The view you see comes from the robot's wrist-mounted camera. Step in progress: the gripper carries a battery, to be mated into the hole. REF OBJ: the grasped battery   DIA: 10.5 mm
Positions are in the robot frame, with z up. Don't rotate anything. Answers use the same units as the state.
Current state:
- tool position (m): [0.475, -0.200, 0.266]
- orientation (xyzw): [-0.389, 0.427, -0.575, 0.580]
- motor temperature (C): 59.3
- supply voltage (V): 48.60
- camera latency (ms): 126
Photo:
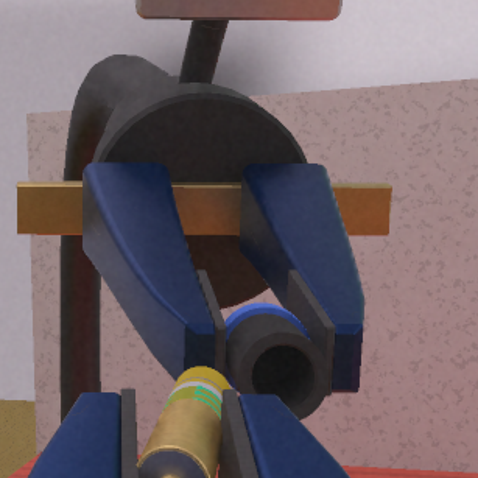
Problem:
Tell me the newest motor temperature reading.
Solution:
59.3 C
